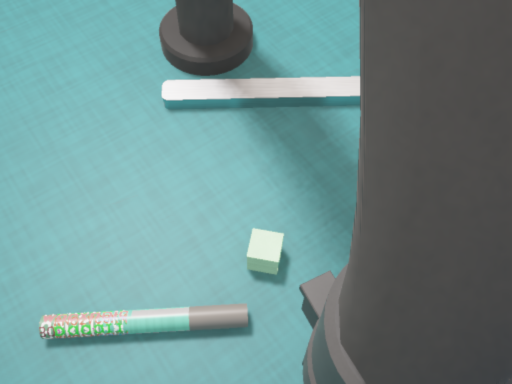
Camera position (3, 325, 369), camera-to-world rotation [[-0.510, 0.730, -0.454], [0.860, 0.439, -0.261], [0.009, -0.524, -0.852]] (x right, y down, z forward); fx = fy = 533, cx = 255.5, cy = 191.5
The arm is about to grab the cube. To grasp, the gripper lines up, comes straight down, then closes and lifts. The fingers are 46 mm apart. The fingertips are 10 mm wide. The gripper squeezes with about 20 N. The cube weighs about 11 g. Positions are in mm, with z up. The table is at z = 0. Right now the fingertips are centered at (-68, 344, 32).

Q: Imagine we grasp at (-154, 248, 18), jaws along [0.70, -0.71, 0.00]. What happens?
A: It's held firmly, and lifts cleanly.
